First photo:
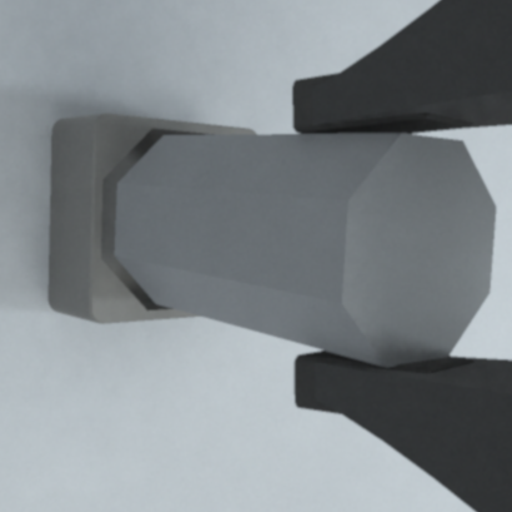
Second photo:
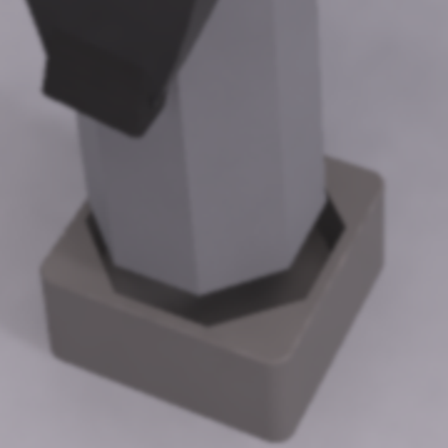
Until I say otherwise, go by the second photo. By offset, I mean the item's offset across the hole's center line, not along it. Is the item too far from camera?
Yes
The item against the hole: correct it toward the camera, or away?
toward the camera
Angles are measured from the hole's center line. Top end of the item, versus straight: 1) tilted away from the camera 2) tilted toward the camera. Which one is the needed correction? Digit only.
1
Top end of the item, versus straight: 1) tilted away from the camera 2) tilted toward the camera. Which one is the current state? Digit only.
2
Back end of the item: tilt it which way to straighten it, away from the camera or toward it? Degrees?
Away from the camera, 2°
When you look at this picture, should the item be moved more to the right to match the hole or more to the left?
right
